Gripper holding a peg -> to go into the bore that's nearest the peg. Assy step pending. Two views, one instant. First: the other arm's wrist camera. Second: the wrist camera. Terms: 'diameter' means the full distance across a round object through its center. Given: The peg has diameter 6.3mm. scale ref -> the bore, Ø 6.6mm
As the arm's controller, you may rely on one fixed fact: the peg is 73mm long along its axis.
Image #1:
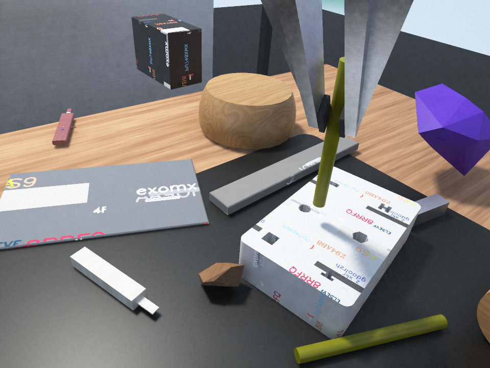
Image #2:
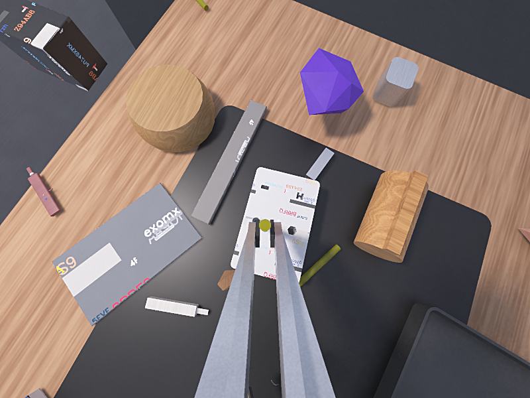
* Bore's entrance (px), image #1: (304, 208)
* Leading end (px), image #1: (318, 203)
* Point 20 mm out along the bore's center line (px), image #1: (311, 177)
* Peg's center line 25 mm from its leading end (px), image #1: (327, 163)
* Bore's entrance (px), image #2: (256, 221)
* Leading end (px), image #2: (264, 228)
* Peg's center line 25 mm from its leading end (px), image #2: (264, 227)
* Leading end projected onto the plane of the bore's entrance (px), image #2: (264, 229)
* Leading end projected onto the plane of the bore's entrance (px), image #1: (314, 220)
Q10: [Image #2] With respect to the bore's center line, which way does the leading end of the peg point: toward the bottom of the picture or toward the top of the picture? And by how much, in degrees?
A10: 5 degrees up
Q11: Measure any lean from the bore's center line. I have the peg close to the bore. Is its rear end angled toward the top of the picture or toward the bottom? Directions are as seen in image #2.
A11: Bottom
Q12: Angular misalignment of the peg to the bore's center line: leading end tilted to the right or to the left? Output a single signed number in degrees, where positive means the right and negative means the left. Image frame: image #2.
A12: 1
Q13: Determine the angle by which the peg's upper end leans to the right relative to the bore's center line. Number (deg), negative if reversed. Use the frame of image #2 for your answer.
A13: -1
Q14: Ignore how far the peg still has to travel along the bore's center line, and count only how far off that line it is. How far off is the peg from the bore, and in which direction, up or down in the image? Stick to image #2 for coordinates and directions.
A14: 7 mm down
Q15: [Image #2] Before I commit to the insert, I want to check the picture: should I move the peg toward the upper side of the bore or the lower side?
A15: Move it toward the upper side in the picture.
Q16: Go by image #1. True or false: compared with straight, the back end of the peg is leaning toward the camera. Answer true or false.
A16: true
